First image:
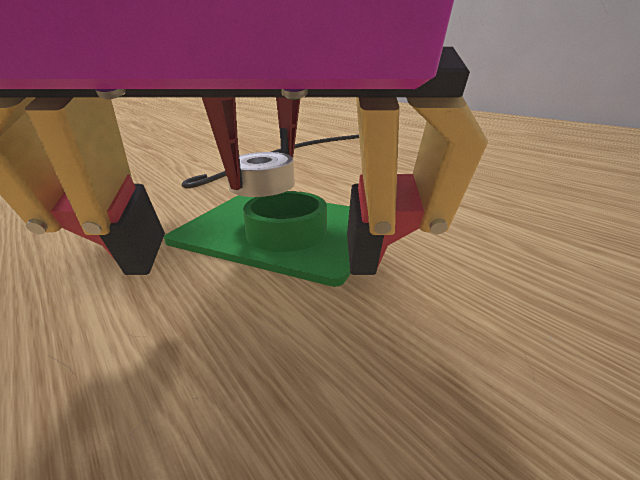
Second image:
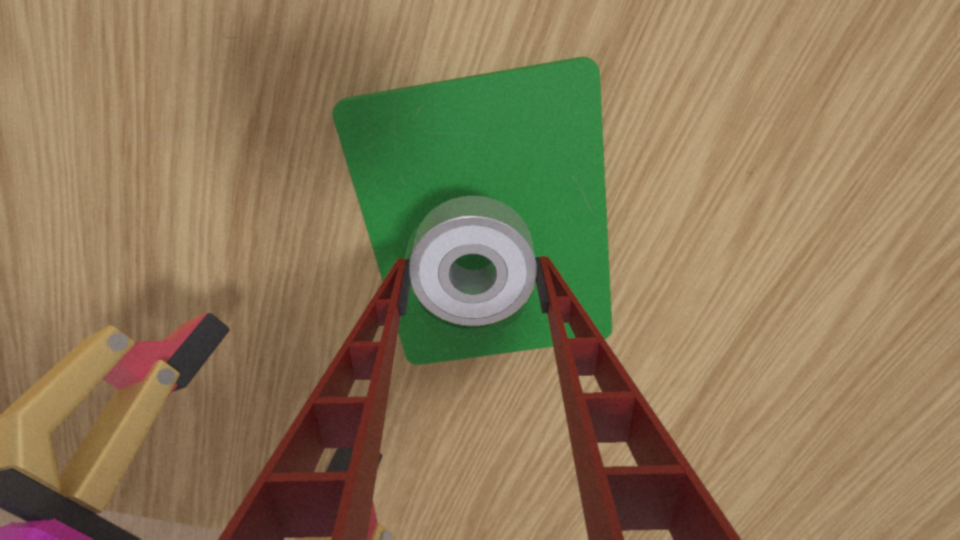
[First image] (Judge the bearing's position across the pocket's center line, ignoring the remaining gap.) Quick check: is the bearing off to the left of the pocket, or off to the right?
It's off to the left.
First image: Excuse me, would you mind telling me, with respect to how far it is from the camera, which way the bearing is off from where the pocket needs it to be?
Too far from the camera
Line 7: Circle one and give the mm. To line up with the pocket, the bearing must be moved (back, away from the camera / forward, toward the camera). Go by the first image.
Forward, toward the camera, 12 mm
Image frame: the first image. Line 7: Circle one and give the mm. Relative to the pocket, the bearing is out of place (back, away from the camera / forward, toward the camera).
Back, away from the camera, 12 mm
